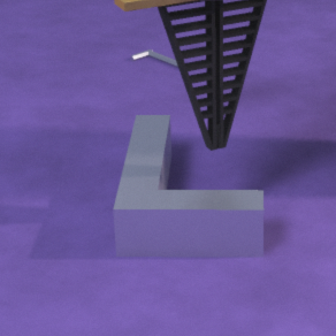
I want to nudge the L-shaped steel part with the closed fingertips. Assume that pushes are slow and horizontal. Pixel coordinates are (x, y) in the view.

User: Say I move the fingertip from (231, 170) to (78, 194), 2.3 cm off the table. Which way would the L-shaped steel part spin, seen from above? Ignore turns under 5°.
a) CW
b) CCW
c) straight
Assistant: b
